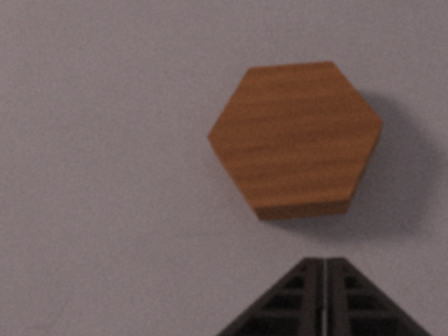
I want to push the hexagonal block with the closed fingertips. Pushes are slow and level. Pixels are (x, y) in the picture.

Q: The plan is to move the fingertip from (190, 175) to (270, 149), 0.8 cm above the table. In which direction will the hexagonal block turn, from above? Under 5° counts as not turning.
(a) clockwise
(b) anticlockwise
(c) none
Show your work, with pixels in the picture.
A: In the picture, it goes mostly right.
The center of mass is at (296, 139).
The push's line passes through the center of mass.
Pushing right, through the center of mass, slides it with almost no turn.
Answer: c
